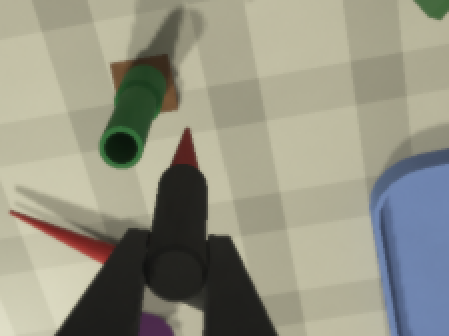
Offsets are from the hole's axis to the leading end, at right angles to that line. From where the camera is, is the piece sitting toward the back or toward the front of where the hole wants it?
front

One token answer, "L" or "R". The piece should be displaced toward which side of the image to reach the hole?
L

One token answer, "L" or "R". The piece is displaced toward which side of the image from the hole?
R
